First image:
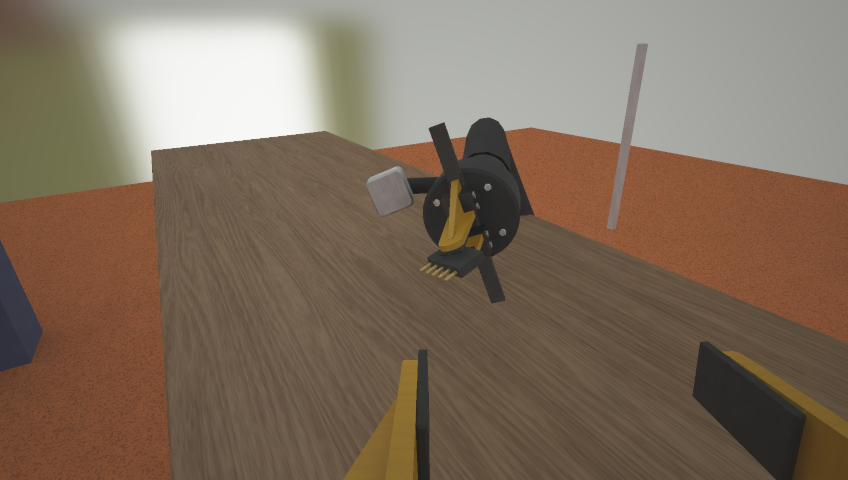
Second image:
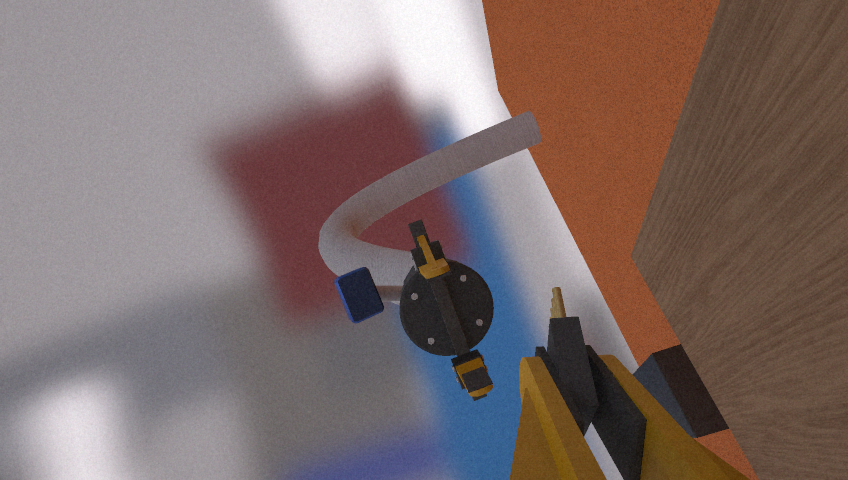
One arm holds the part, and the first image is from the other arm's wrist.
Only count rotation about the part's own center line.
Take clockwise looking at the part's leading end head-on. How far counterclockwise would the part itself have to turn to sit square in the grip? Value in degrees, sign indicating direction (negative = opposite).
9
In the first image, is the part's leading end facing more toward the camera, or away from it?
toward
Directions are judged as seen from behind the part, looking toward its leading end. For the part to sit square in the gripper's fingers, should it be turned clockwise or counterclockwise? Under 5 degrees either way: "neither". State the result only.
clockwise
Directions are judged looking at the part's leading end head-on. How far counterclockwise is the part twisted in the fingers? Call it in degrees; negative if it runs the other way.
-9
